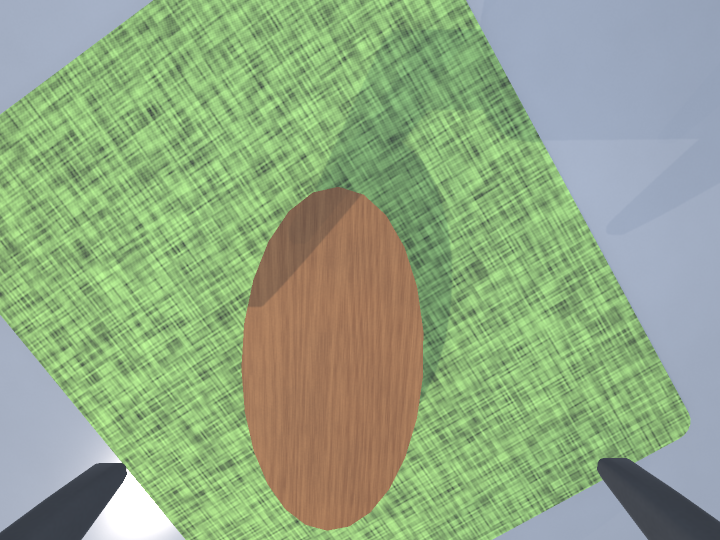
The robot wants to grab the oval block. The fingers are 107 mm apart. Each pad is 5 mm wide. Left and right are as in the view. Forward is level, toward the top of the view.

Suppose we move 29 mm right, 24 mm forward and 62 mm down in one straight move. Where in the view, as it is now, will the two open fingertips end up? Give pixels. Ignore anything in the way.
(294, 300) and (579, 297)

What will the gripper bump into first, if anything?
The oval block

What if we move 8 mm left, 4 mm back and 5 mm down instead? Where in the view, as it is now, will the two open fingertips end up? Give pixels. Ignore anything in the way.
(109, 471) and (551, 466)

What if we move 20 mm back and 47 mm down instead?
(209, 431) and (512, 428)

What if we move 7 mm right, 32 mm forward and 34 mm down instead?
(204, 298) and (561, 294)

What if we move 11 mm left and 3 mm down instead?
(89, 461) and (544, 457)
